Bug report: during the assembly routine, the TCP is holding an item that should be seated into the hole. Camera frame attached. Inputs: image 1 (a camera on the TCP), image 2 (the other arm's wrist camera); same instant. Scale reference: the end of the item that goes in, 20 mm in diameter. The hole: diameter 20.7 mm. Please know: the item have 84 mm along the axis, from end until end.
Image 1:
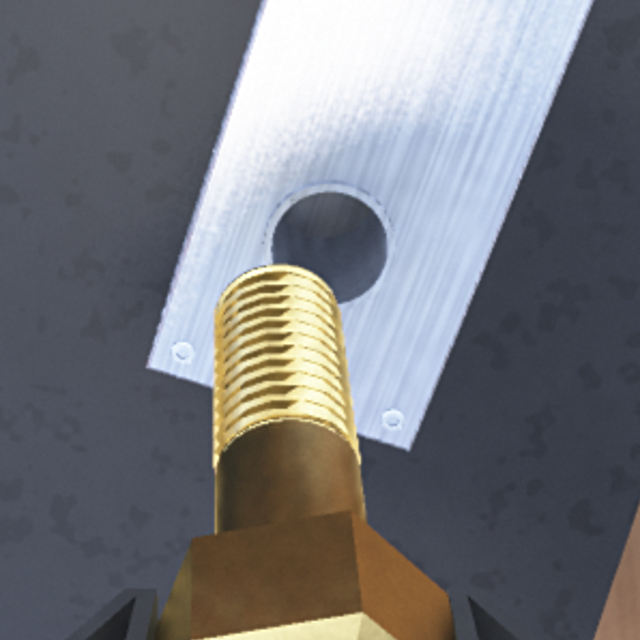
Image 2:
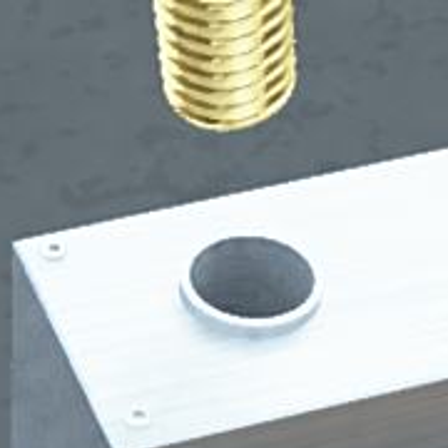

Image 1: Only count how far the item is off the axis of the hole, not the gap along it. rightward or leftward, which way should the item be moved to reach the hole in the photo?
rightward
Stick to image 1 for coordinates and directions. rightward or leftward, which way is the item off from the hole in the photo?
leftward
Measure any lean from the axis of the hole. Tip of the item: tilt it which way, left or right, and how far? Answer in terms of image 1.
3° to the right
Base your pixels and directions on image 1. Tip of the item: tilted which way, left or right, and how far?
3° to the left
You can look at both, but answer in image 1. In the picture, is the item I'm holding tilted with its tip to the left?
Yes
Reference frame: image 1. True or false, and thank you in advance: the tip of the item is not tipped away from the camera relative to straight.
True
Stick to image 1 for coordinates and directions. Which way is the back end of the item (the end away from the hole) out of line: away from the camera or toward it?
Away from the camera
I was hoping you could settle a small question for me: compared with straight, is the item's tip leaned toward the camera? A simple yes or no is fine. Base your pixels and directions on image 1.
Yes
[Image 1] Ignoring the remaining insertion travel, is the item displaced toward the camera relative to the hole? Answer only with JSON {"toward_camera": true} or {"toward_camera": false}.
{"toward_camera": false}
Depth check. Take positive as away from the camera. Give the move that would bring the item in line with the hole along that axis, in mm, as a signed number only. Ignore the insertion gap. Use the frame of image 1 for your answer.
-1.7
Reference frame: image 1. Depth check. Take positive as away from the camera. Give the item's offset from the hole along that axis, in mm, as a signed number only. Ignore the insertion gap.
+1.7
